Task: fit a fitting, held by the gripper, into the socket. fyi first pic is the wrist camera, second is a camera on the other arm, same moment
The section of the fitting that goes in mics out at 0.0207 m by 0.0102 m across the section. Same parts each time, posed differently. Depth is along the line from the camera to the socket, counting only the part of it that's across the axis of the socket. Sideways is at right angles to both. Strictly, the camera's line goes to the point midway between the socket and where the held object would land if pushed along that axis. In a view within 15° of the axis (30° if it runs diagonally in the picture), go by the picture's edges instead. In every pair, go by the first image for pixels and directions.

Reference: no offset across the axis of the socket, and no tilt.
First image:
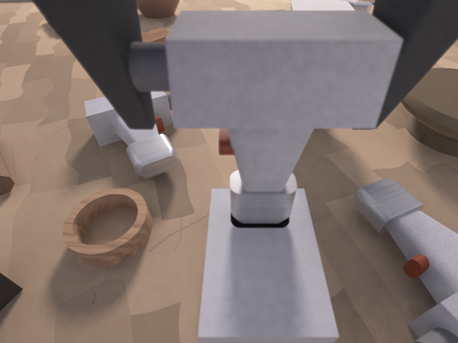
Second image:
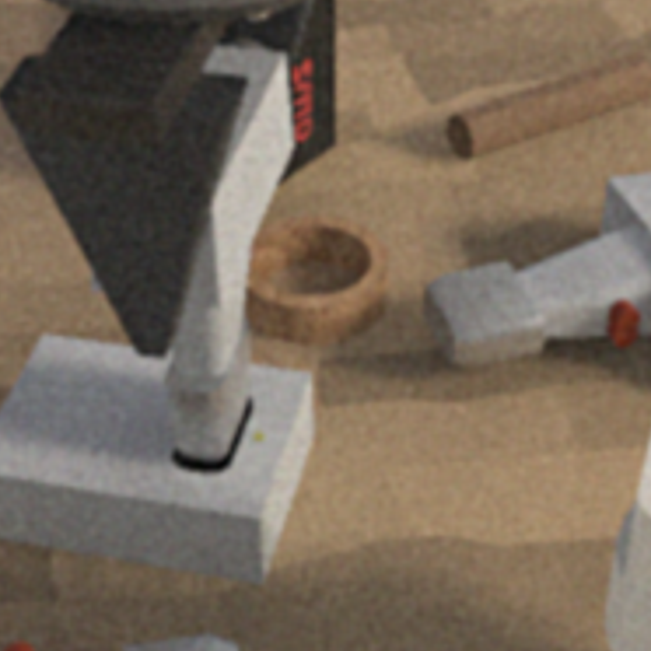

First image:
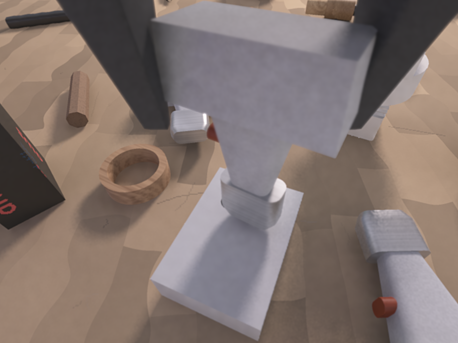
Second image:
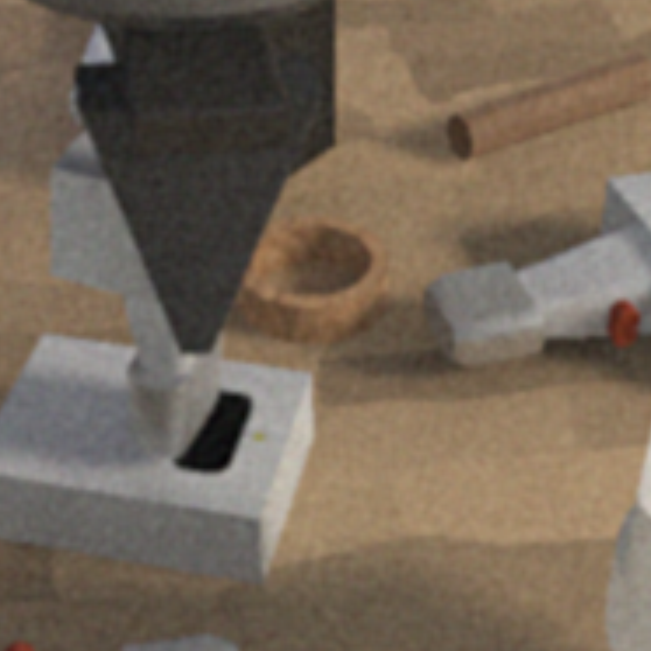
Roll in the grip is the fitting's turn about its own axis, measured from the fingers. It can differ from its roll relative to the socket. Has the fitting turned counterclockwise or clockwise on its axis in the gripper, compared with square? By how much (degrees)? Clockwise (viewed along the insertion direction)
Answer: 30° clockwise

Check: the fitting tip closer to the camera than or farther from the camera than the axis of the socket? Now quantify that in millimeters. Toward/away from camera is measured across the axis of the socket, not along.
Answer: 6.3 mm closer

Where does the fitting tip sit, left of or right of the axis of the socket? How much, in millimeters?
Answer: 1.0 mm right

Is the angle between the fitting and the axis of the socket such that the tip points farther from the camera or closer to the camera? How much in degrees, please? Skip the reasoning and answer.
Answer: 4° closer

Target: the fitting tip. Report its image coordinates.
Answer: (250, 213)

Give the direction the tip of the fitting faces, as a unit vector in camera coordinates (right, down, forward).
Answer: [0.00, 0.71, 0.70]

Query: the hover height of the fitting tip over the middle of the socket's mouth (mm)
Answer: 3.1

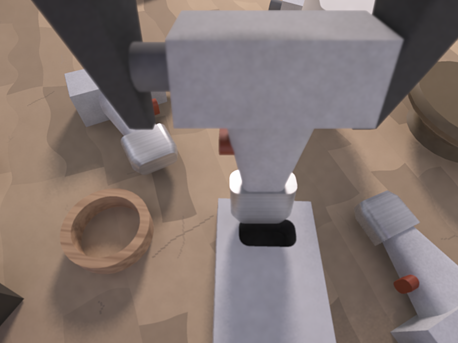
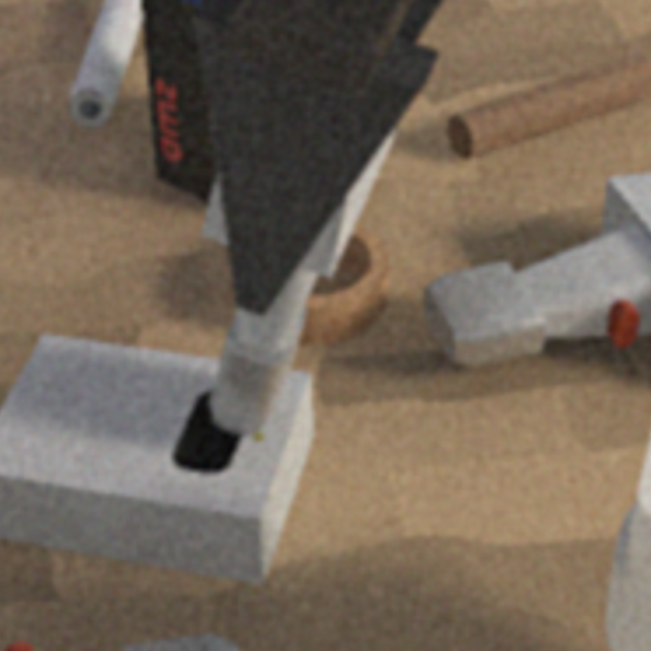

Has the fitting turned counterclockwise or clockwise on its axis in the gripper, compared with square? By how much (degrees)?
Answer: 0°

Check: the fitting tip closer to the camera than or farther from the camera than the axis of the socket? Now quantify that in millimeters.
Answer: 3.1 mm farther

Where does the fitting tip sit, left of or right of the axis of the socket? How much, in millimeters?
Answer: 5.3 mm left

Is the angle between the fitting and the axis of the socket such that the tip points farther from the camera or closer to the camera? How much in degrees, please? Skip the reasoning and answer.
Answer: 8° closer

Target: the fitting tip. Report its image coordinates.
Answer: (260, 213)

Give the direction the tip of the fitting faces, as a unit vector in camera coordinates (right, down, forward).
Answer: [0.00, 0.71, 0.70]

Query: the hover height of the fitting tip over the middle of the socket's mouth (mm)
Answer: 4.5

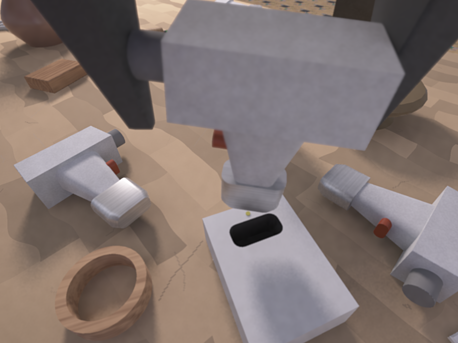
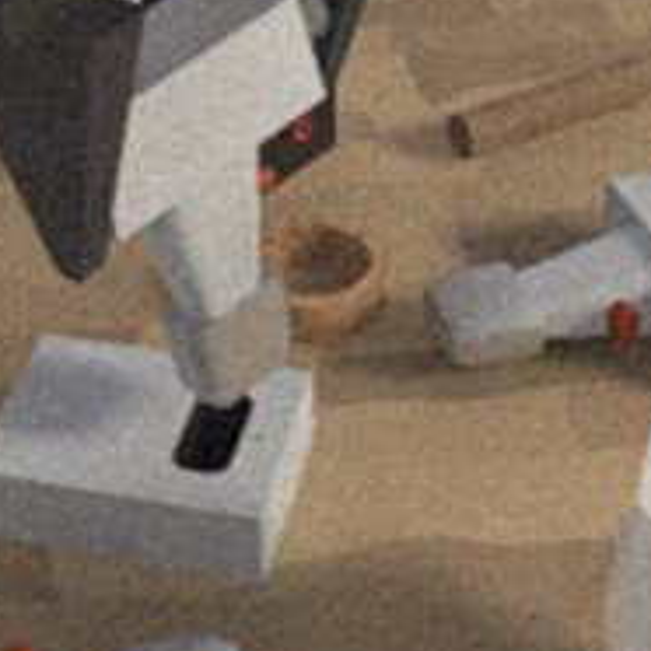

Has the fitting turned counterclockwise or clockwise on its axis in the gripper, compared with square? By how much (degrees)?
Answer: 7° clockwise

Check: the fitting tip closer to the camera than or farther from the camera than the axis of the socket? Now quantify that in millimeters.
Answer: 3.9 mm farther

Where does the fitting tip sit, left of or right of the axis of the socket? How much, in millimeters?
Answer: 3.4 mm left

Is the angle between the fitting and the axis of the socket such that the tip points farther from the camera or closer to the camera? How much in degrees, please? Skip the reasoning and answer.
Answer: 8° farther

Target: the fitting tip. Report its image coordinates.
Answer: (249, 200)

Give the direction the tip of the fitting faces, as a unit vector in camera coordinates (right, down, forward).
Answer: [-0.07, 0.60, 0.80]

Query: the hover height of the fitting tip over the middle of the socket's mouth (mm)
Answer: 12.7

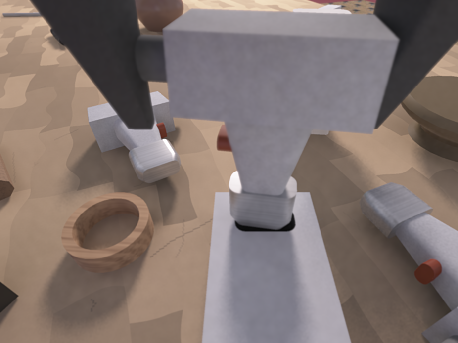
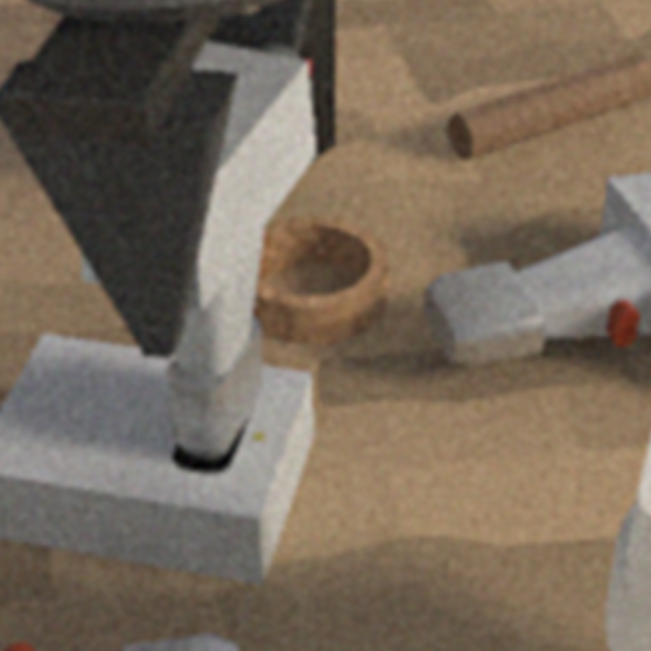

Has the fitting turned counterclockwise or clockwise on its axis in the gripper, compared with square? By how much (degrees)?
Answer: 9° clockwise

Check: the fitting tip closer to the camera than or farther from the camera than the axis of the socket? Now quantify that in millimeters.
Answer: 0.2 mm farther

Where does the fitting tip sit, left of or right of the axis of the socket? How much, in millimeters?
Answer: 1.7 mm left

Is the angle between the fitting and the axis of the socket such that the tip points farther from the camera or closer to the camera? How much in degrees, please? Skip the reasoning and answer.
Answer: 0°

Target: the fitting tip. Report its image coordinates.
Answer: (259, 217)

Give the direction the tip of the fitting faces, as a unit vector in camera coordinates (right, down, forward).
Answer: [0.00, 0.75, 0.67]

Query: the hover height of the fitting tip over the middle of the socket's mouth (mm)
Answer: 0.1

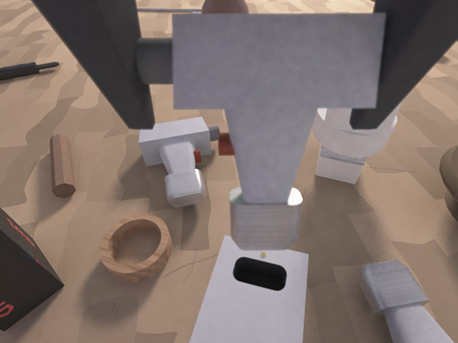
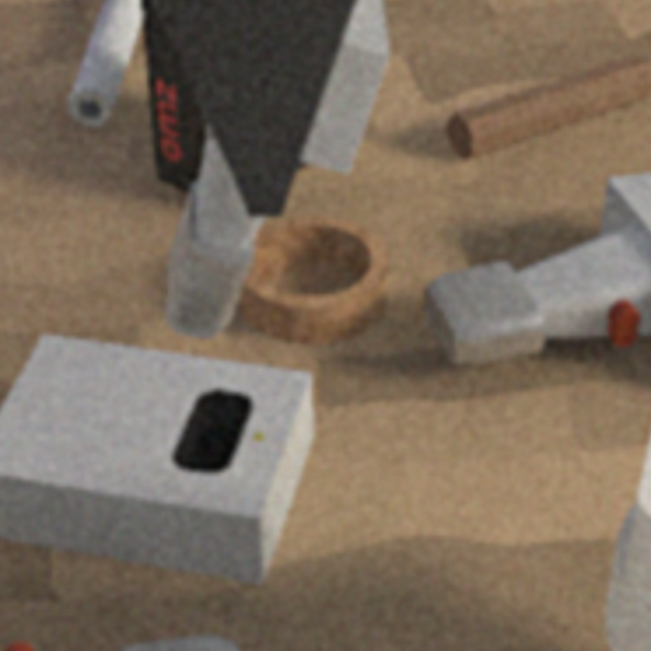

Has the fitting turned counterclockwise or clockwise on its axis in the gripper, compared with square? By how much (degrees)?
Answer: 1° counterclockwise

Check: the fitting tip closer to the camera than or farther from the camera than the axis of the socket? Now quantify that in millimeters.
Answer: 2.0 mm closer

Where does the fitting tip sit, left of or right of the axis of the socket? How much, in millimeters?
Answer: 0.2 mm left

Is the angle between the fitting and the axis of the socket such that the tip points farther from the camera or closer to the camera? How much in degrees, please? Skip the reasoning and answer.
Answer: 19° closer

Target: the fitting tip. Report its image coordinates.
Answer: (263, 241)

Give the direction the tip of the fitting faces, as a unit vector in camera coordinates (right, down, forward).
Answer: [0.01, 0.91, 0.42]

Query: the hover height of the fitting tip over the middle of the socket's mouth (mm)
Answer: 27.5
